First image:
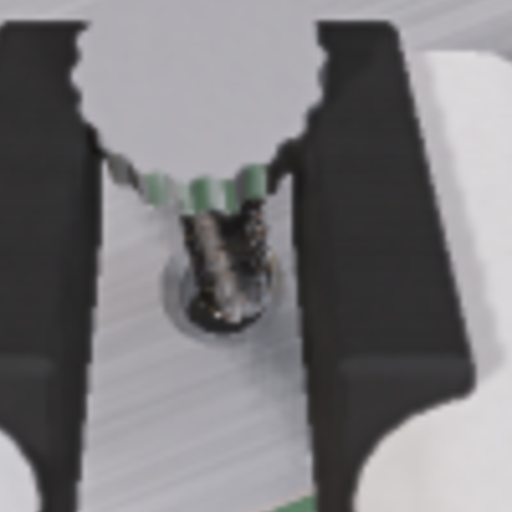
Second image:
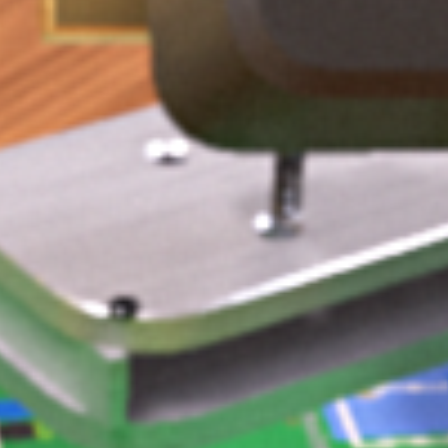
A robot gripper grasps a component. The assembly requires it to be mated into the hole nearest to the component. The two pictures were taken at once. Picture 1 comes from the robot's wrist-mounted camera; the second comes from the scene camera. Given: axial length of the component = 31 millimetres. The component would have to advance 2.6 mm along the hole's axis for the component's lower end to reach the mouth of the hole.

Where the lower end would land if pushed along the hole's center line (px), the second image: (285, 229)
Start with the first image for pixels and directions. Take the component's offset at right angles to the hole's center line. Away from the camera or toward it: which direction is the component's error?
Toward the camera.
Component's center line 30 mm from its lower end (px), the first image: (198, 71)
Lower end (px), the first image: (234, 283)
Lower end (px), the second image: (285, 214)
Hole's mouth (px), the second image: (277, 227)
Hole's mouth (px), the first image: (222, 286)
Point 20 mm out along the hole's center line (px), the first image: (192, 167)
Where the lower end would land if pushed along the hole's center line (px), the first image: (237, 296)
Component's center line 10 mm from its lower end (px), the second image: (289, 156)
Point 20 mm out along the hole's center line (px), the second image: (283, 111)
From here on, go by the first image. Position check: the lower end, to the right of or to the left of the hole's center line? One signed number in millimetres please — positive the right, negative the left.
0.8
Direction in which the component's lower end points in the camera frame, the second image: [-0.02, 0.88, 0.48]
